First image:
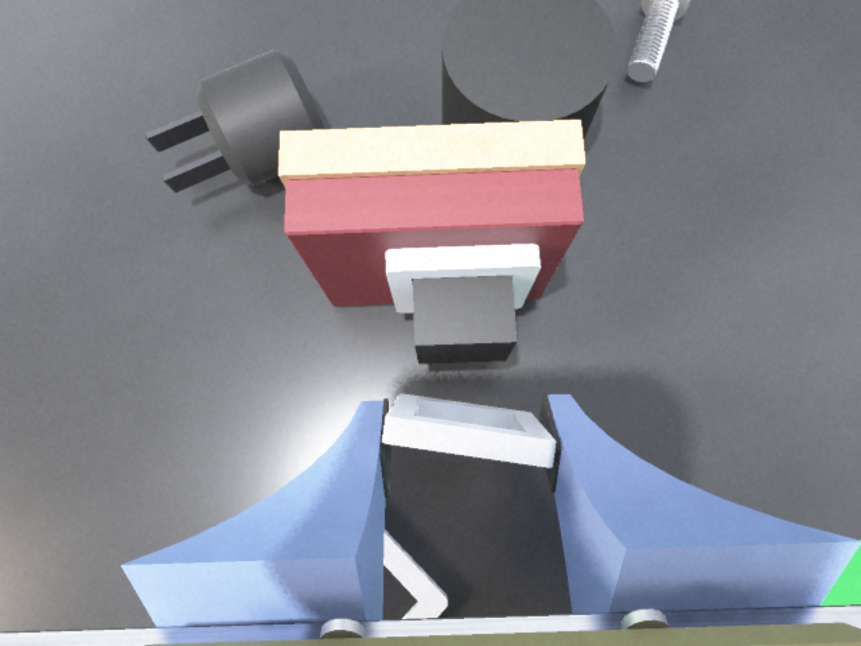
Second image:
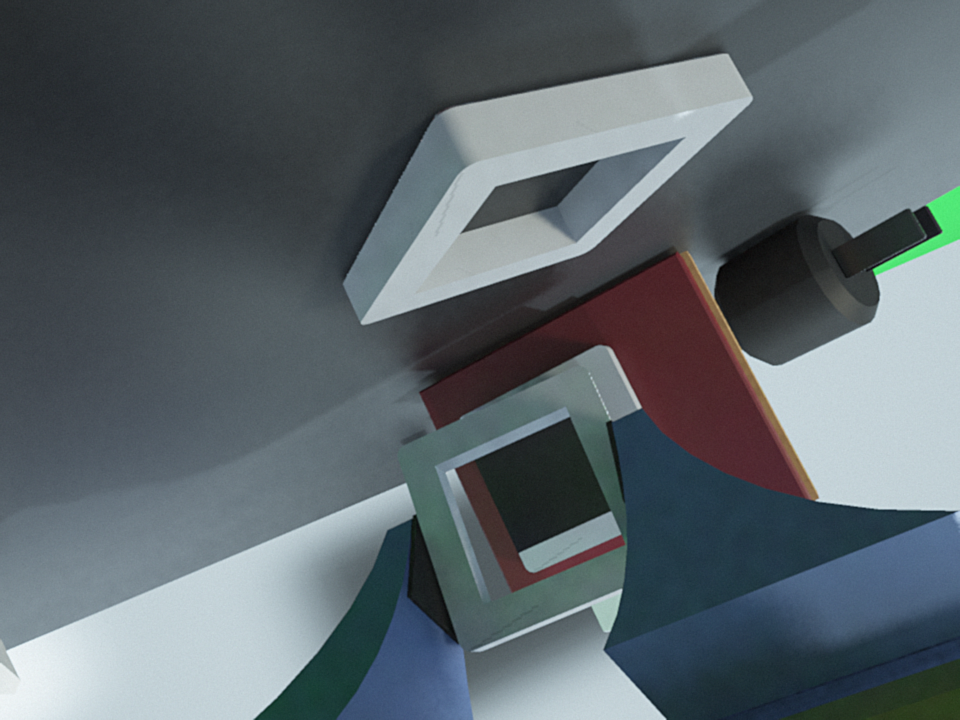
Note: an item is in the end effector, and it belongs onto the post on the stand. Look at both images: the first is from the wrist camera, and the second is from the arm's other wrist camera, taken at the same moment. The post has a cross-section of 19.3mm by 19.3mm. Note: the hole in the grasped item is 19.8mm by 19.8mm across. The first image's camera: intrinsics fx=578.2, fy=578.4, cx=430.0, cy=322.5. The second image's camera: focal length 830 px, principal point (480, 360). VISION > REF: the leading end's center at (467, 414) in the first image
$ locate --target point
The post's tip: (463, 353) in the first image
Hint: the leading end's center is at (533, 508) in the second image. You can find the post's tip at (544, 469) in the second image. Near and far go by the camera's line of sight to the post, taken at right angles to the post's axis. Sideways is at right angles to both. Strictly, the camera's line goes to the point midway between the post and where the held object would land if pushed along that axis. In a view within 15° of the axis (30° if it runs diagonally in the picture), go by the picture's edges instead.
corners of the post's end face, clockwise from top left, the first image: (414, 345), (517, 341), (506, 361), (418, 364)
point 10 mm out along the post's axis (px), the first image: (466, 402)
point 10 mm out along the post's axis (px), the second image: (525, 477)
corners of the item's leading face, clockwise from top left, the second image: (406, 456), (589, 372), (679, 569), (473, 655)
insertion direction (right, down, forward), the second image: [0.34, 0.01, 0.94]
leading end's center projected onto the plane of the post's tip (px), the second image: (556, 495)
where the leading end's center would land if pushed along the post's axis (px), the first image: (464, 349)
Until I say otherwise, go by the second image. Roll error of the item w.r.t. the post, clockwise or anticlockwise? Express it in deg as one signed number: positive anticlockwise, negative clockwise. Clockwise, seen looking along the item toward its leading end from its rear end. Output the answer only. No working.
0
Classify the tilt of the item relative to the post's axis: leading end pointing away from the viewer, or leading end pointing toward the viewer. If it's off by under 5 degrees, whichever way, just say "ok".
away
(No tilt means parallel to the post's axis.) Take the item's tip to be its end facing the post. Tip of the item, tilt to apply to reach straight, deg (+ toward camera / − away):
11°
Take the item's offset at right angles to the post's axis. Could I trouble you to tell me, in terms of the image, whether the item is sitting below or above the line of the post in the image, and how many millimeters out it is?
Below, 4.2 mm
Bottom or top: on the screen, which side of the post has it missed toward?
bottom
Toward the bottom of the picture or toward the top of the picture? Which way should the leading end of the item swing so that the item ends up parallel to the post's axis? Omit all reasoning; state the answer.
up
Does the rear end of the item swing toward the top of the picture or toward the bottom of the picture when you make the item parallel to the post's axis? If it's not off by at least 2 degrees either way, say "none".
down
